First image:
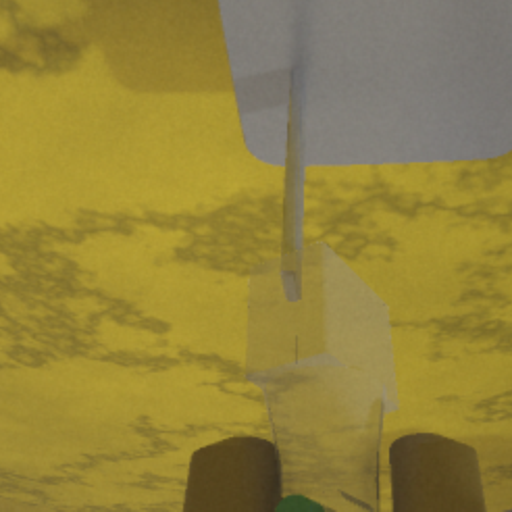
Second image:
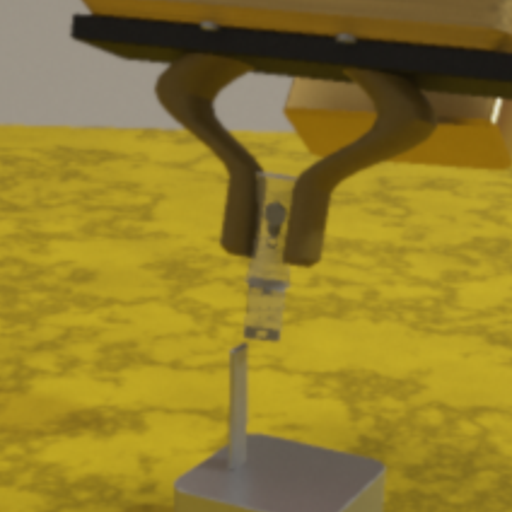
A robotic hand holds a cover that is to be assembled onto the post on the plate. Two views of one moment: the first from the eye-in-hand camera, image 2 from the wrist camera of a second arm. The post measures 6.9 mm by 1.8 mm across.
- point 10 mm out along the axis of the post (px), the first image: [288, 373]
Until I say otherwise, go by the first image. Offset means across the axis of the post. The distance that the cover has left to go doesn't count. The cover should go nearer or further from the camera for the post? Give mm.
Further, 5.2 mm.
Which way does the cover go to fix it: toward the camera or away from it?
Away from the camera, 5.2 mm.
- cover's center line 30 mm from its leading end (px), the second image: [275, 210]
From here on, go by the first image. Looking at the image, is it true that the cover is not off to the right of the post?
No
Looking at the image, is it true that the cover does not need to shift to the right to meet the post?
Yes
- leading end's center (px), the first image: [321, 287]
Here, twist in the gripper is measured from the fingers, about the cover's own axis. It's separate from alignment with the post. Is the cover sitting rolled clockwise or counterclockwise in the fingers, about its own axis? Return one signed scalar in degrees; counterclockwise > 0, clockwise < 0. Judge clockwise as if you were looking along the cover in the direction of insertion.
+27
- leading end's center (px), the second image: [262, 333]
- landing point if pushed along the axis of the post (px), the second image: [261, 343]
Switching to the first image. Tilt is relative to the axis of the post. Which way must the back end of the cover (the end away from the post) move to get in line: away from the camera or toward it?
Away from the camera
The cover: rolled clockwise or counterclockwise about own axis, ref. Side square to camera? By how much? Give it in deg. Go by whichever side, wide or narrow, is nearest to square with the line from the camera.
counterclockwise, 30°
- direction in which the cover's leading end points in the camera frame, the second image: [-0.14, 0.95, 0.27]
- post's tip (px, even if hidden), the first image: [290, 289]
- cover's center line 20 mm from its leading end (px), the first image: [328, 470]
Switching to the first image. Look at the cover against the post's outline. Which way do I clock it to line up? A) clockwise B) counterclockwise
A
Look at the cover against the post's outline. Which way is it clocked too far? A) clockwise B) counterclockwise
B
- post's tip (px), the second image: [238, 346]
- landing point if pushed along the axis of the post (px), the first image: [321, 266]
